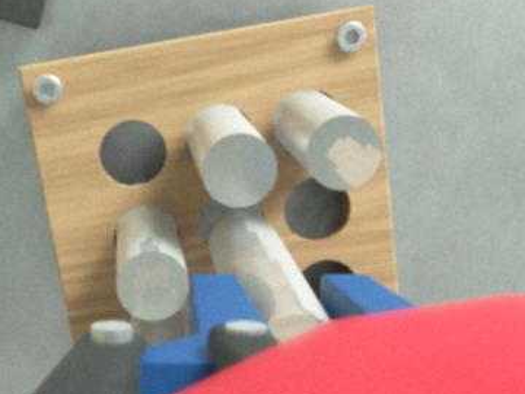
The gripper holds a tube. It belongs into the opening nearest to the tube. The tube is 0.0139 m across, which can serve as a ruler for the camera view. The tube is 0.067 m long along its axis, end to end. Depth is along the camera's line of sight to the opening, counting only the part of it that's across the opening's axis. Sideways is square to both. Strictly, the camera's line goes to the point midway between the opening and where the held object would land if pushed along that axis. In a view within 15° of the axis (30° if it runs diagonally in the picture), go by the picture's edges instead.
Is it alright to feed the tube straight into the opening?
Yes. It's lined up and straight, so guide it straight in.
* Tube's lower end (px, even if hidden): [242, 242]
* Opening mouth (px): [231, 224]
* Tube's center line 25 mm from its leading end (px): [258, 277]
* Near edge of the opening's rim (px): [218, 194]
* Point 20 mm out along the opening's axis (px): [242, 246]
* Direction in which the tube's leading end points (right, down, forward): [0.00, -0.32, 0.95]
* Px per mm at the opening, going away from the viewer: 4.3
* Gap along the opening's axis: 18 mm
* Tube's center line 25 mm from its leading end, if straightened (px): [258, 277]
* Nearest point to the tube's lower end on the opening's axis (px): [241, 244]
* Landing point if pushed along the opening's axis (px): [232, 222]
